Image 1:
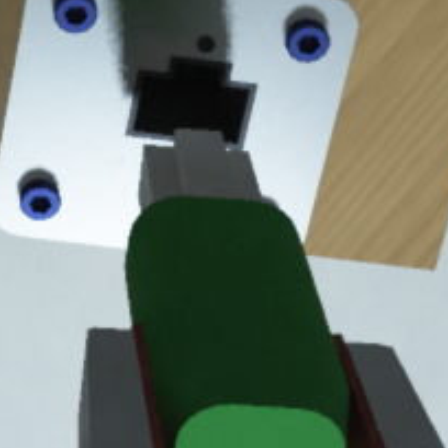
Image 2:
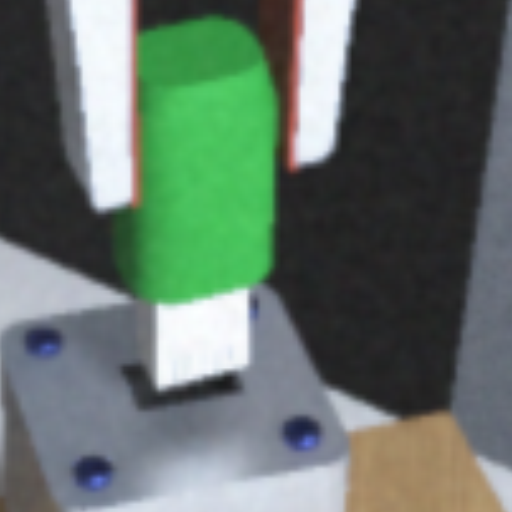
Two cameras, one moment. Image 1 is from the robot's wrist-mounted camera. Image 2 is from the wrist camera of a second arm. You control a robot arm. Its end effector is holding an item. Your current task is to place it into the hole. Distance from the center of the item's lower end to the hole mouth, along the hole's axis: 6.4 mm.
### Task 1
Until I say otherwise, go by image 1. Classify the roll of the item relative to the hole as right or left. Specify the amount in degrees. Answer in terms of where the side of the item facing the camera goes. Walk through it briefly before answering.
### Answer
Across its tip, its midline runs from [139, 168] to [244, 175]
Matched to the hole, that would run from [140, 165] to [244, 179]
So it's rolled about 4° left
Answer: 4 degrees left
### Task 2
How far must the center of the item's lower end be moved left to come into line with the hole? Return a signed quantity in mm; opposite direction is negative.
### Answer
-1.7
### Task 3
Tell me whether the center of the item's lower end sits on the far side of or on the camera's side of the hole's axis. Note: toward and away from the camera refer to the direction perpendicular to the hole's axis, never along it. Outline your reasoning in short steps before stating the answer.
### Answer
Image 1: tip at [192, 172], hole at [191, 110]
Image 2: tip at [192, 361], hole at [182, 379]
Let g be the gap along the axis, d the offset away from image 1's camera, and s the offset to the right in image 1
s ≈ -1.7 mm
In image 1 it looks 6.5 mm out along the axis: 0.53 g + 0.85 d + 0.01 s = 6.5
In image 2 it looks 2.2 mm out along the axis: 0.75 g - 0.5 d + 0.44 s = 2.2
Solving: g = 6.4 mm, d = 3.7 mm
Answer: Far side
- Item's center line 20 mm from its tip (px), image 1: [217, 284]
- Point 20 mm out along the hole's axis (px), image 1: [220, 212]
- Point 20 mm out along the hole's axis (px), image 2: [186, 252]
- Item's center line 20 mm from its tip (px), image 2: [192, 230]
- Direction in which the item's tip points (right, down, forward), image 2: [0.04, 0.71, 0.70]
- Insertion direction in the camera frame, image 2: [0.02, 0.72, 0.70]
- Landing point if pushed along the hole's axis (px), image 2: [191, 400]
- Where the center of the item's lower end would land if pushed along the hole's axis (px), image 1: [183, 140]
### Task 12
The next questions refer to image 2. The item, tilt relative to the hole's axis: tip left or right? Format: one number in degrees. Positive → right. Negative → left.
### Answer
1
